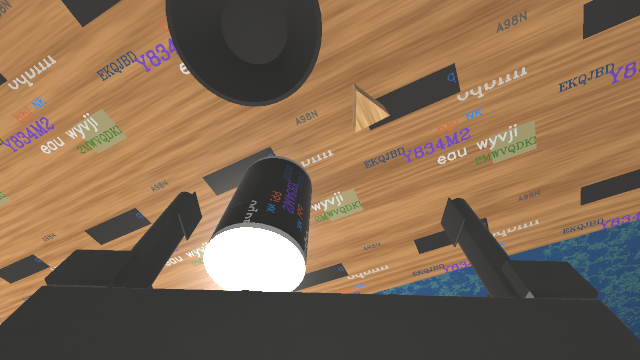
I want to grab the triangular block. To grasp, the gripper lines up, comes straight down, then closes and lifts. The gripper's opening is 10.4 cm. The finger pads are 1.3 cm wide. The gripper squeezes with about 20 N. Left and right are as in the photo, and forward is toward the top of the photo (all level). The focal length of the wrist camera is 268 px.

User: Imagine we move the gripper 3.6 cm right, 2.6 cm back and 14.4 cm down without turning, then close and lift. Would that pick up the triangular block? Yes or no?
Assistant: No

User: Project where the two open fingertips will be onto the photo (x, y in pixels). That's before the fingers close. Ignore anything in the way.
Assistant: (306, 137) and (417, 139)

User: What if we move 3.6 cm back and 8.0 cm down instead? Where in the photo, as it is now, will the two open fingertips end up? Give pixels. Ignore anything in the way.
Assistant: (253, 181) and (391, 184)

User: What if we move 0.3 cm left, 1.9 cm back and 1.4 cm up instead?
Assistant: (188, 261) and (437, 267)

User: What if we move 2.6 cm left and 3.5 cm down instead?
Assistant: (176, 165) and (370, 170)

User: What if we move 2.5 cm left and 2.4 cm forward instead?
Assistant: (119, 153) and (391, 159)

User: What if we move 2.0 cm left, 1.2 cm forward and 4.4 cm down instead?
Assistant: (189, 139) and (381, 143)

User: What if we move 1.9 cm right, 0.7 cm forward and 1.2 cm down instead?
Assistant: (248, 177) and (479, 182)
